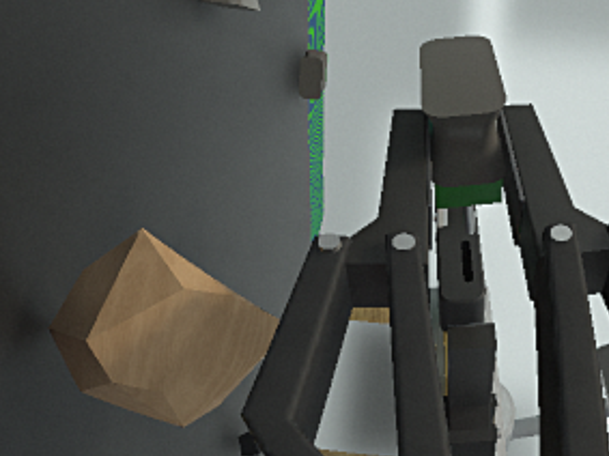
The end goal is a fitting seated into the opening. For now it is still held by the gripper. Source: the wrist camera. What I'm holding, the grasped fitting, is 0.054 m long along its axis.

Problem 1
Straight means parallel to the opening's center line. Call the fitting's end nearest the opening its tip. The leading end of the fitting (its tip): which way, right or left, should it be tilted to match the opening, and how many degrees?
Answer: Left, 2°
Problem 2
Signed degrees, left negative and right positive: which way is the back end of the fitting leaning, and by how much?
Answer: -2°
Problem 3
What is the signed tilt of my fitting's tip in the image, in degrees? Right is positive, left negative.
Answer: 2°
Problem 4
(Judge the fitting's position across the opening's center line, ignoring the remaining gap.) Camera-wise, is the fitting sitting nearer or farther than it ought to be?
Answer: farther
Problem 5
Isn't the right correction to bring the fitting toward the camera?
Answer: Yes
